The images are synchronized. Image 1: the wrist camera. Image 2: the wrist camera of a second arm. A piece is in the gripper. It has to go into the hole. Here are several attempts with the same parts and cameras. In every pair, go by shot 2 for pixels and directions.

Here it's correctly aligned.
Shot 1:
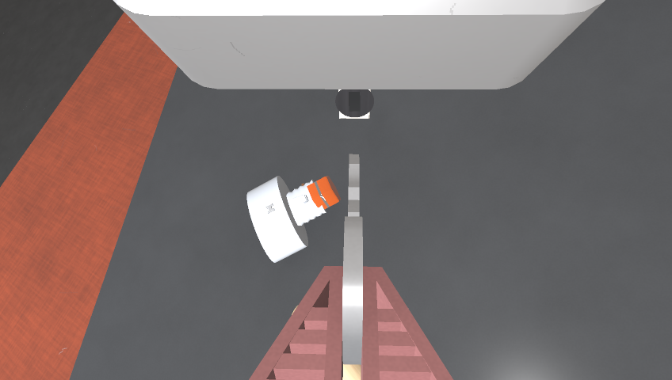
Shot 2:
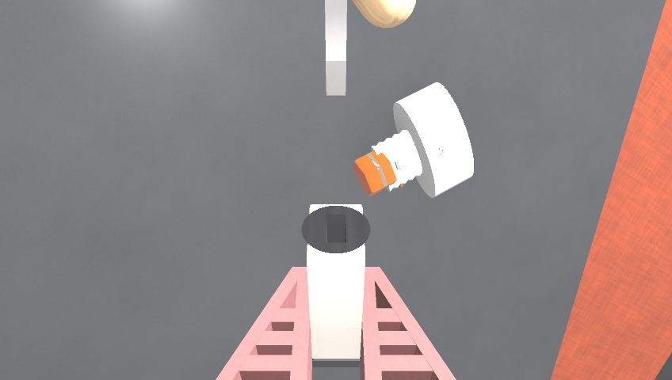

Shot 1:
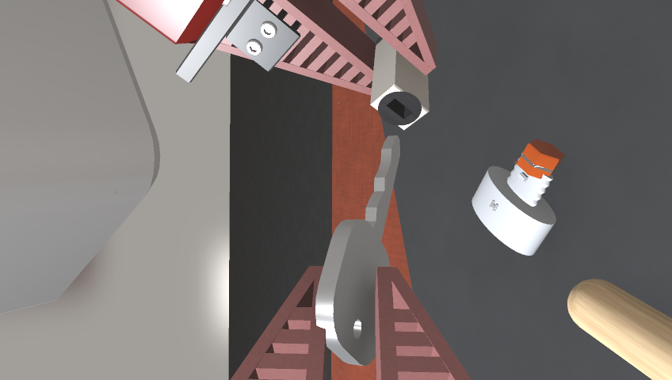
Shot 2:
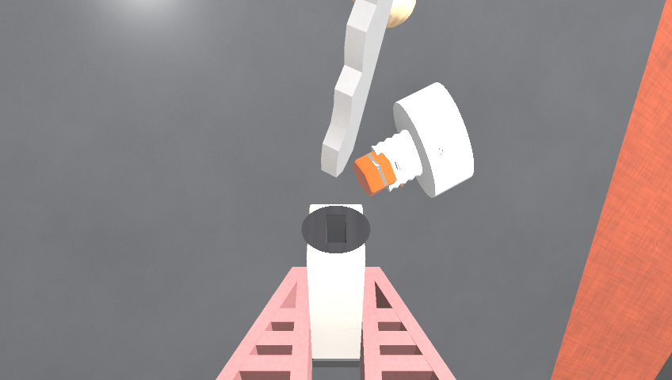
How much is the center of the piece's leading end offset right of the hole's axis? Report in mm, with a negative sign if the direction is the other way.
-1
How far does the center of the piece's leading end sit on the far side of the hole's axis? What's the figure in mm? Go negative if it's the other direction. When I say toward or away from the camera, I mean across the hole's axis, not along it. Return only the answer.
-2
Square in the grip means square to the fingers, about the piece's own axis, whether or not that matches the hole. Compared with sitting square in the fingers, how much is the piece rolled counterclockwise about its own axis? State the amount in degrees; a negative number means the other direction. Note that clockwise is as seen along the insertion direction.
21
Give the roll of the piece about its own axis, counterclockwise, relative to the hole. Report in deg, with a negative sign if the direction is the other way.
-29
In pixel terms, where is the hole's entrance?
(335, 228)
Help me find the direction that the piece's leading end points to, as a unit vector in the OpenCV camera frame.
[-0.19, 0.75, 0.64]

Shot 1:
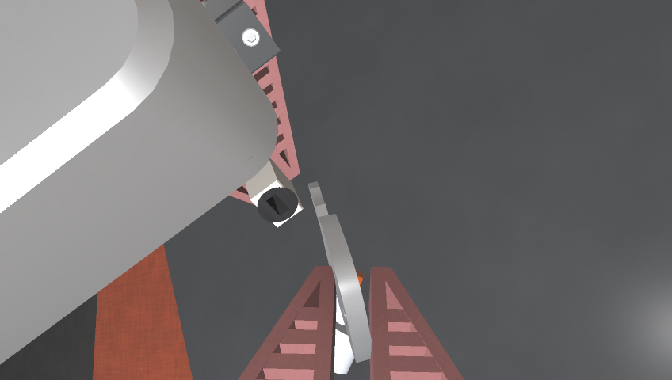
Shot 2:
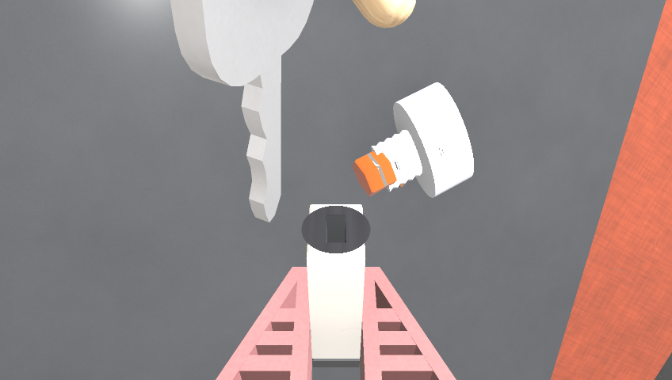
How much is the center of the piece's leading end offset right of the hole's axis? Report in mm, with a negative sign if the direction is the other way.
-12
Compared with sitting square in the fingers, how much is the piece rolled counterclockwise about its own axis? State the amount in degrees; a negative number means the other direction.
9
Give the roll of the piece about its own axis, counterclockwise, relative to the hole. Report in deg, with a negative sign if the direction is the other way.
-23
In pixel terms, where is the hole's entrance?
(335, 228)
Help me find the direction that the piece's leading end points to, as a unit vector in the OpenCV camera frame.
[-0.08, 0.73, 0.68]

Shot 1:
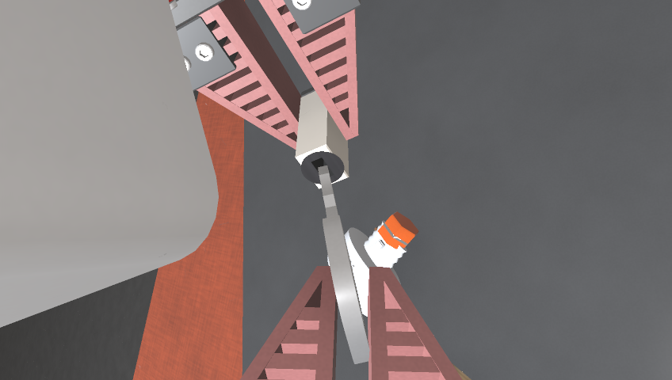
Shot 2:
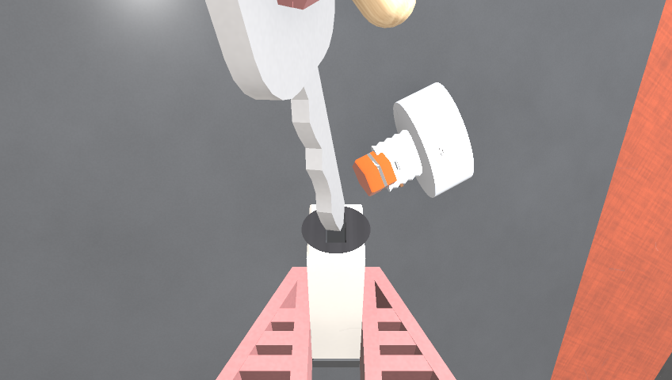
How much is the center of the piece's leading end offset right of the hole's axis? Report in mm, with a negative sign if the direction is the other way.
0
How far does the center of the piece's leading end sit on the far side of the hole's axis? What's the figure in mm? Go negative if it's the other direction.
0
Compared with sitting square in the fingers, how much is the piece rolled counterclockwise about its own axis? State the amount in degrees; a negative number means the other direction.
9
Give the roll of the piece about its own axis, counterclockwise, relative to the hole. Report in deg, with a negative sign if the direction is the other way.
-18
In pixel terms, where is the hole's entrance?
(335, 228)
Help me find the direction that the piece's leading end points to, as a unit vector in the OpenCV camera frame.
[0.16, 0.76, 0.63]

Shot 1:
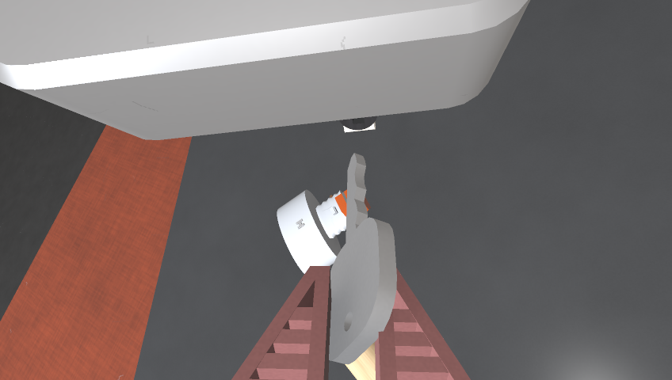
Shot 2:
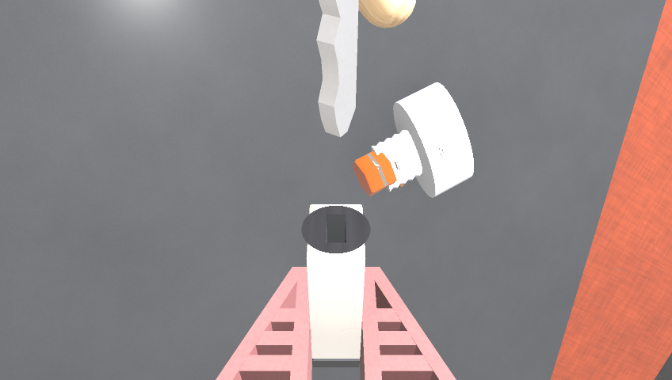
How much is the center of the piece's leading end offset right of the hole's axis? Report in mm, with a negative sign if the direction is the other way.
0
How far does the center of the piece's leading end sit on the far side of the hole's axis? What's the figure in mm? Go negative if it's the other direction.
0
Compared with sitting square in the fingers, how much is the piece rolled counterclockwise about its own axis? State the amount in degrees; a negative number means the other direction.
-25
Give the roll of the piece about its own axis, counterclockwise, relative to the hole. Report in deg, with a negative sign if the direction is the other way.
-33
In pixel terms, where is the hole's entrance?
(335, 228)
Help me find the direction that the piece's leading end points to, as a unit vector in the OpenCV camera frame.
[0.00, 0.77, 0.63]
